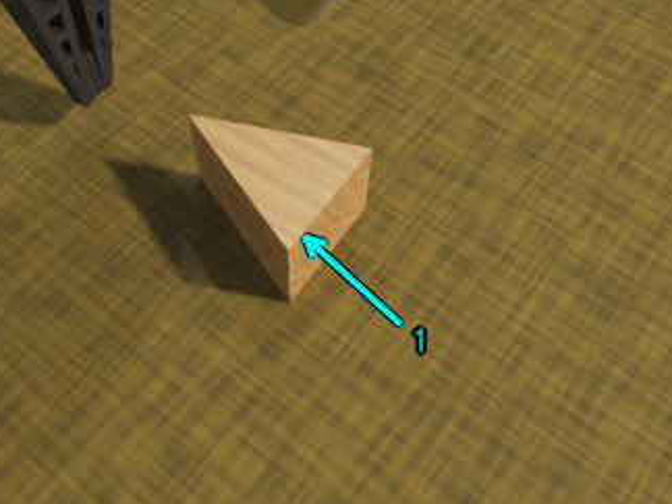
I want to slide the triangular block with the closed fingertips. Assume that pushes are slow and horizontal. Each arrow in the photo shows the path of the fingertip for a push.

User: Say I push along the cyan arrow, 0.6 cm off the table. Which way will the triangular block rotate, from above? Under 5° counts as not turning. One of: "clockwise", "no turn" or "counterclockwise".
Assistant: no turn
